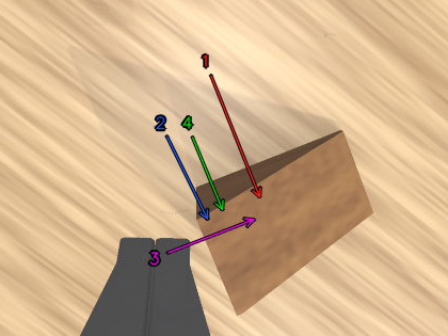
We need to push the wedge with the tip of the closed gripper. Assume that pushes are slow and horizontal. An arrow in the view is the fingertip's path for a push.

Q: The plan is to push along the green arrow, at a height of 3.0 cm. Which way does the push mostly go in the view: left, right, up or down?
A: down

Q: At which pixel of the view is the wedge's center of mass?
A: (268, 217)

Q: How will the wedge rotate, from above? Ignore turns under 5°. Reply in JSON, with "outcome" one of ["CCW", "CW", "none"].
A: {"outcome": "CCW"}
